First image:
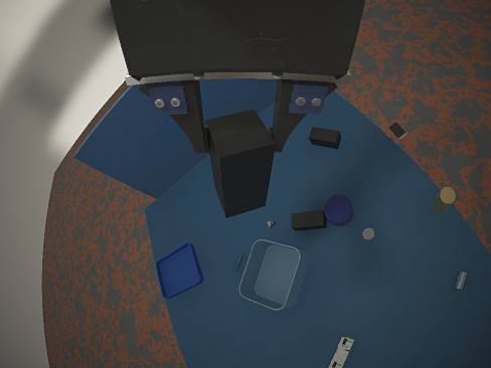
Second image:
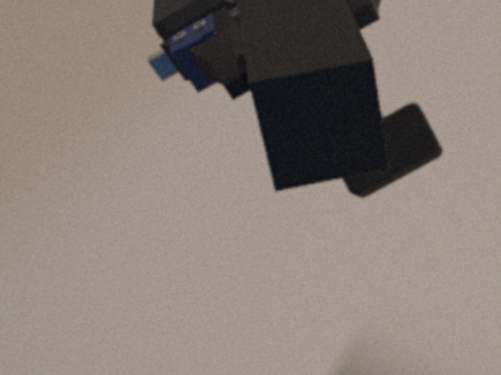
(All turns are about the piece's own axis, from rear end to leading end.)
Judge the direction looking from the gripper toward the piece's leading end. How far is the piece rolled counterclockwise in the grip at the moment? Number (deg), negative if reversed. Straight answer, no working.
18.9
